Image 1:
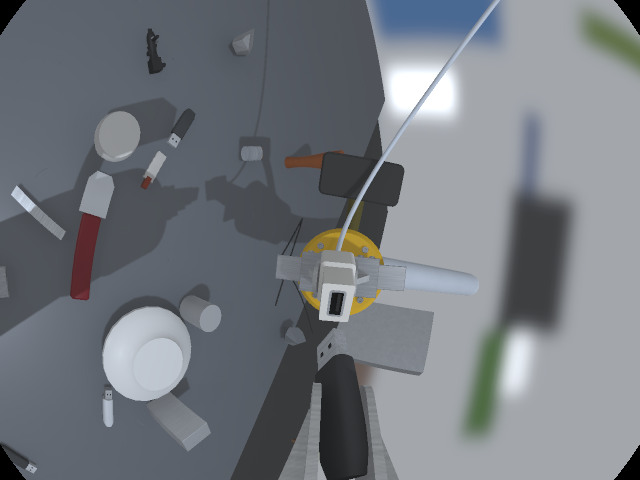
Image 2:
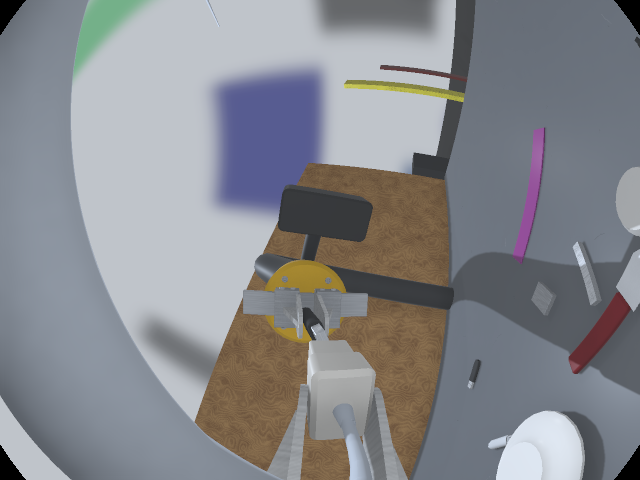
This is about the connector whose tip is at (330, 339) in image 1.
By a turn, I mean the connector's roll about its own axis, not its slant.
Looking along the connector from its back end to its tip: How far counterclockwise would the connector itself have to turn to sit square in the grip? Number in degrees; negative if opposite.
24
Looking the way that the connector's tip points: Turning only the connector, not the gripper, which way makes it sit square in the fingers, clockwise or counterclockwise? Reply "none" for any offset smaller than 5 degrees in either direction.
Counterclockwise
